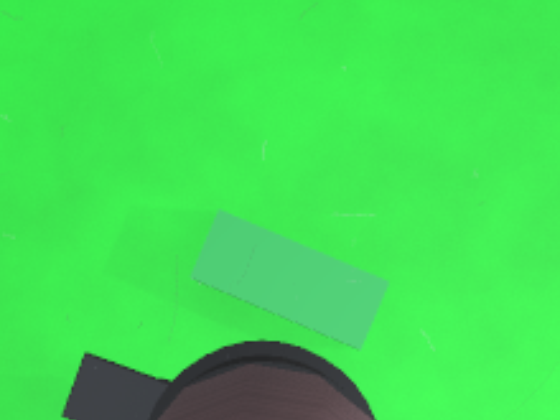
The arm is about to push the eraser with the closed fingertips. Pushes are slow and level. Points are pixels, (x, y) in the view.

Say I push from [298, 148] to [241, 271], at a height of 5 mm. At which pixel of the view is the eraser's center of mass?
[289, 280]

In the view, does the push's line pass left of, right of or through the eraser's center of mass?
Left of it

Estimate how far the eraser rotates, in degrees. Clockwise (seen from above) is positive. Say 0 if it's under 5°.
-25
